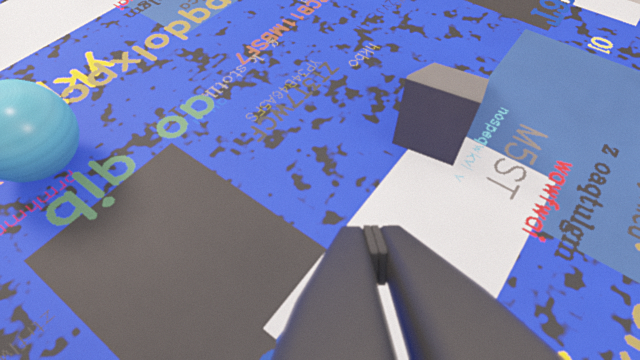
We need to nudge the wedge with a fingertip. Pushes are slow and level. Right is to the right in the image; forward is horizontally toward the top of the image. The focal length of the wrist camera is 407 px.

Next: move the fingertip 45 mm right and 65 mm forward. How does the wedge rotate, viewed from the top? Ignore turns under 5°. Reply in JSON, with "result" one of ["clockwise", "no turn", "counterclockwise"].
{"result": "counterclockwise"}

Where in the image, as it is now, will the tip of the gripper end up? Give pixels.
(470, 92)

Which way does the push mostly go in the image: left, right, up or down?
up

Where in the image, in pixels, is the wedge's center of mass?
(443, 103)
